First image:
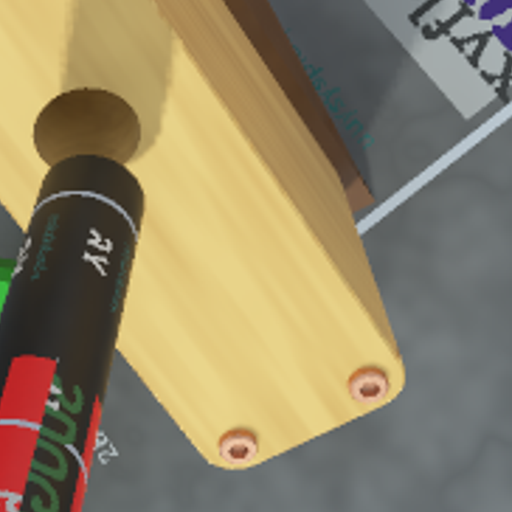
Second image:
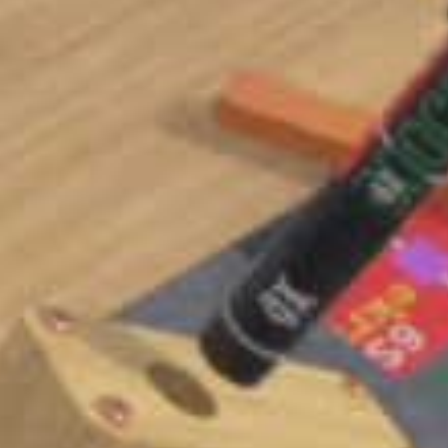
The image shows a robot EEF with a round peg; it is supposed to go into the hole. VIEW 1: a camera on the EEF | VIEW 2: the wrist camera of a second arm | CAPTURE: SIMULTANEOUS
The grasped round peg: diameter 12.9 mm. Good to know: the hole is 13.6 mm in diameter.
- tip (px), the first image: [92, 198]
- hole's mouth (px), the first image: [86, 134]
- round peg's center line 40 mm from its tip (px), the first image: [31, 428]
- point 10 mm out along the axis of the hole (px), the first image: [91, 179]
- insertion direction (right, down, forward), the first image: [-0.01, -0.48, 0.88]
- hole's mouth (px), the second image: [182, 390]
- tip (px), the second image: [231, 357]
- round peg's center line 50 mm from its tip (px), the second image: [433, 125]
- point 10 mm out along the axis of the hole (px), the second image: [216, 343]
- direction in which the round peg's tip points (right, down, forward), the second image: [-0.58, 0.59, 0.56]
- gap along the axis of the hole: 0.0092 m
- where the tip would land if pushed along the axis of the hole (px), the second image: [200, 399]
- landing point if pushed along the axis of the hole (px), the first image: [88, 157]
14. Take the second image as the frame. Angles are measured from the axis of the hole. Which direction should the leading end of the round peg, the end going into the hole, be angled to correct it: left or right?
right
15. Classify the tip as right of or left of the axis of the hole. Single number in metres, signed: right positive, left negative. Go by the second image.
+0.0032
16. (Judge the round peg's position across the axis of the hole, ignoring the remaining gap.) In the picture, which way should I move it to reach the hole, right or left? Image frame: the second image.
left
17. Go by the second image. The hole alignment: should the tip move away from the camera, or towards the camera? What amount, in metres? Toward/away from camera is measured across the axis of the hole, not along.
towards, 0.0013 m
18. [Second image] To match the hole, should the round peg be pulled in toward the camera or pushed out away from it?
Pulled in
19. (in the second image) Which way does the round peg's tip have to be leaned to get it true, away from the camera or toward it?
Toward
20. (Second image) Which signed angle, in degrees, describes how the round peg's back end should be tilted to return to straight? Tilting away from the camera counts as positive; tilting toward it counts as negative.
+11°
